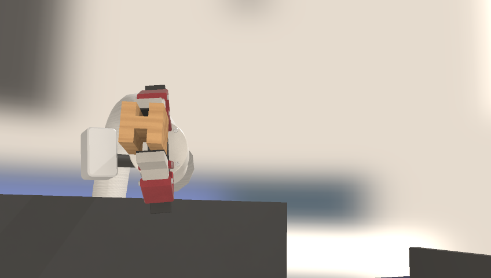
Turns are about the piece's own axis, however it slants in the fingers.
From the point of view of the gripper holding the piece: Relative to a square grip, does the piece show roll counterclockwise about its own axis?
yes
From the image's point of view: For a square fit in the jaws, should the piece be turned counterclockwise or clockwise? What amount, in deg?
6° counterclockwise
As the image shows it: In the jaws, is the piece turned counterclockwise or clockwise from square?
clockwise
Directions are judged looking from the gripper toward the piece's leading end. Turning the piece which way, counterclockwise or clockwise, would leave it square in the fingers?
clockwise
